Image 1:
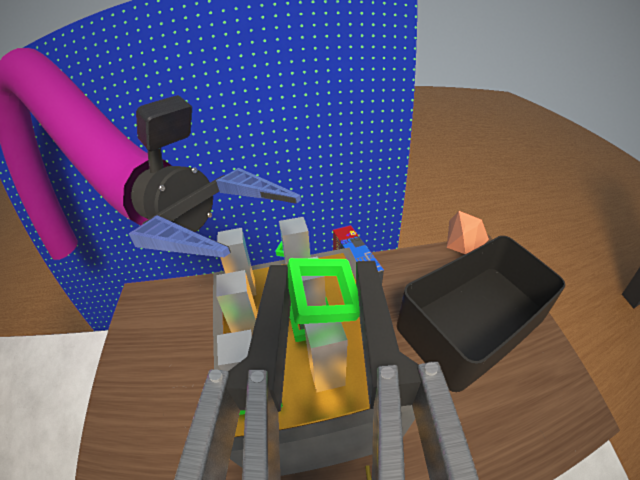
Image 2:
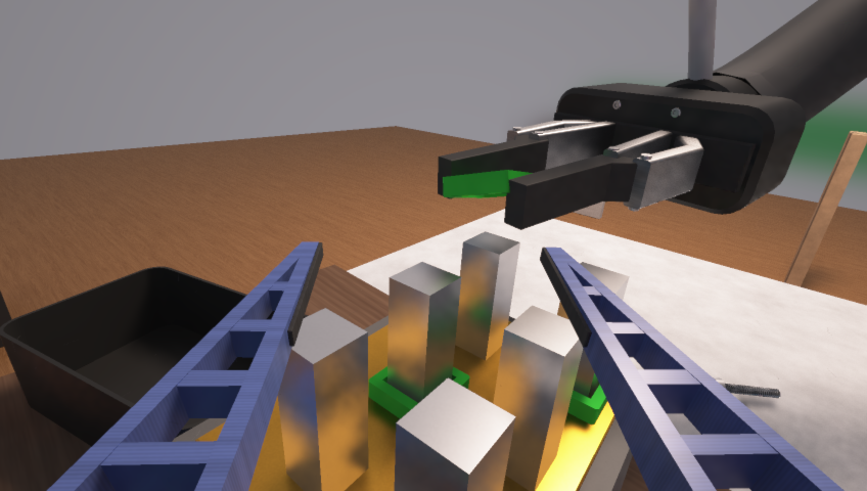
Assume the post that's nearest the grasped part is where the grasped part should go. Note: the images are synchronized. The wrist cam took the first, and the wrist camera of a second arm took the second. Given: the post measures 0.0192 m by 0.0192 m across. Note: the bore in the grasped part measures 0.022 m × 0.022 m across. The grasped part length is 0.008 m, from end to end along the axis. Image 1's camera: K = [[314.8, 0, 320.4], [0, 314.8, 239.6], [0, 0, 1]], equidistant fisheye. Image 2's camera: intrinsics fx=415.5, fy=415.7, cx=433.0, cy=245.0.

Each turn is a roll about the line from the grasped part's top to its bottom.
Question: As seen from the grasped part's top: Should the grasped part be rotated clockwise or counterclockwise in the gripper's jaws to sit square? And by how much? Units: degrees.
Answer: clockwise, 11°
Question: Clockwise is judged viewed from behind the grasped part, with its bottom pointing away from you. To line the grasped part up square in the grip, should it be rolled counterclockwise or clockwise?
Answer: clockwise
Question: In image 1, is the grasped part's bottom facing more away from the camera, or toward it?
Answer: away
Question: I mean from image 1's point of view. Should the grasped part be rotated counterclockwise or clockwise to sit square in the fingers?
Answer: clockwise
